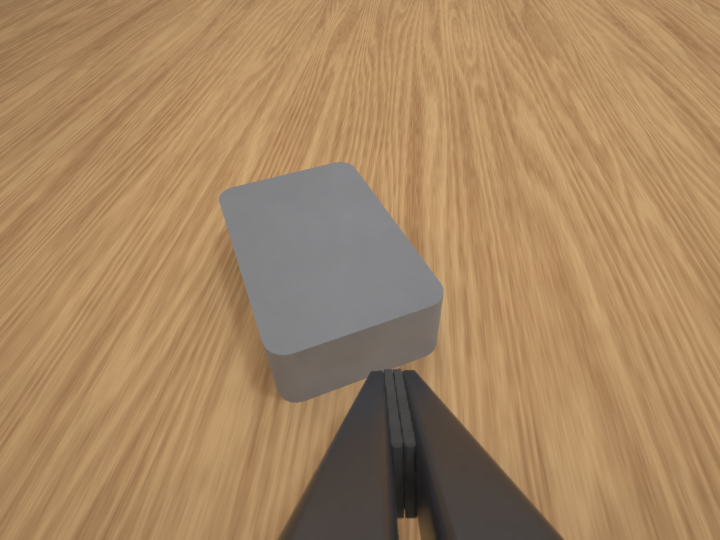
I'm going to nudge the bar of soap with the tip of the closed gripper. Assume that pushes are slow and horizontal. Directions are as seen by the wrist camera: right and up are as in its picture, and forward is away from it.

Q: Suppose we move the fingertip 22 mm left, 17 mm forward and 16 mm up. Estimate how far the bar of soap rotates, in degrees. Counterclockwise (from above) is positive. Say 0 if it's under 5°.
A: -9
